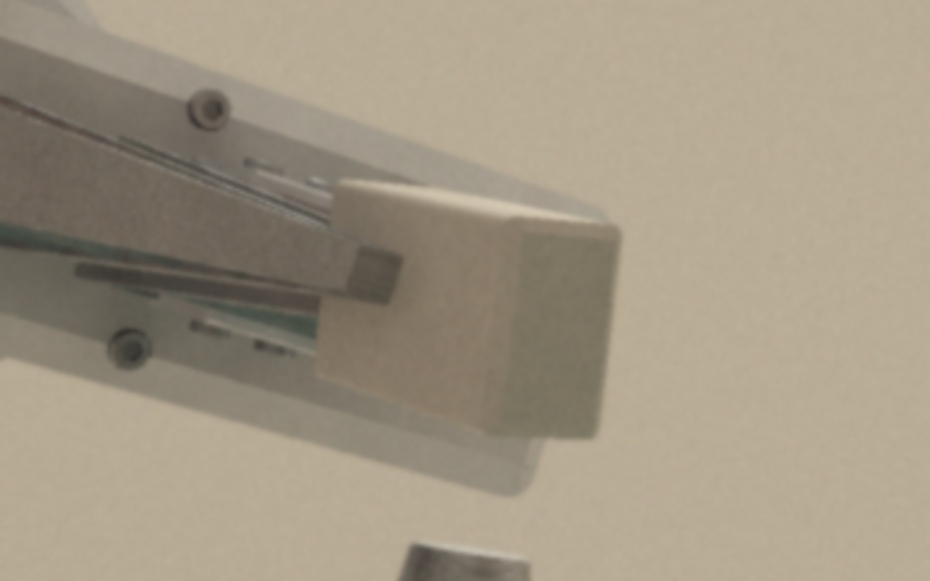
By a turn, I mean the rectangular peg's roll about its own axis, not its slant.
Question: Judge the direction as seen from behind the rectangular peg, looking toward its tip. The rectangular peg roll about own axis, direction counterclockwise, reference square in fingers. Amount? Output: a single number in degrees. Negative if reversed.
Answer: -12.6
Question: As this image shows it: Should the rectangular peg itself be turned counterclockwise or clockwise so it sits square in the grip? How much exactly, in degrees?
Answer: Clockwise, 12.6°
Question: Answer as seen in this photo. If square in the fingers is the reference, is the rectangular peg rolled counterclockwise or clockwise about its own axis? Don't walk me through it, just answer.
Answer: Counterclockwise
